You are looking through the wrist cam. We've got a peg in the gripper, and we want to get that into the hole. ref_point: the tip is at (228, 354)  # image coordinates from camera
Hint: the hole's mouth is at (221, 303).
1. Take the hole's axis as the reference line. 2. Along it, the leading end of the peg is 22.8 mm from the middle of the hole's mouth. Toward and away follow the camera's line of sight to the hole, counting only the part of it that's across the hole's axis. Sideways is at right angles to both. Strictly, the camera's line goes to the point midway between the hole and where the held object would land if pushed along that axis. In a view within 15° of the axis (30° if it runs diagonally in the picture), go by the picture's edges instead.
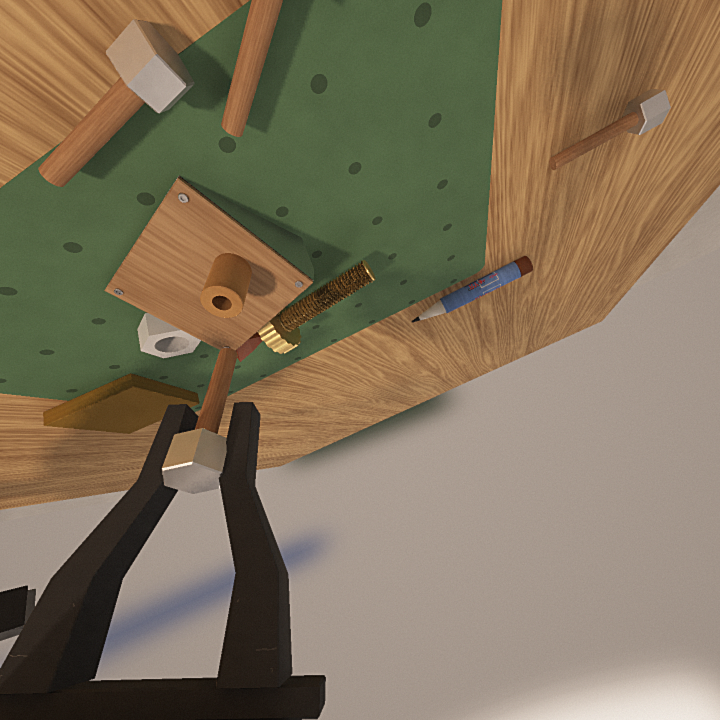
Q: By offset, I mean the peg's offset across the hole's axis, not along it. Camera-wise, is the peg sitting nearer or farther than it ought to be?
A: farther
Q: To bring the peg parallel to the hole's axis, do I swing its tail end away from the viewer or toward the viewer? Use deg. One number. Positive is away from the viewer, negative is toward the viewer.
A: 7
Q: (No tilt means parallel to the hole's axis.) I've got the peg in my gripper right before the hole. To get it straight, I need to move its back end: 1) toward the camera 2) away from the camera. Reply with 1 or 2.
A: 2
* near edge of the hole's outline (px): (223, 296)
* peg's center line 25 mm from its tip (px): (216, 395)
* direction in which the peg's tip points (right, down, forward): [-0.10, -0.67, 0.74]
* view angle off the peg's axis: 43 degrees
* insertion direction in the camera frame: [-0.06, -0.75, 0.65]
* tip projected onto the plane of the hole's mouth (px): (237, 319)
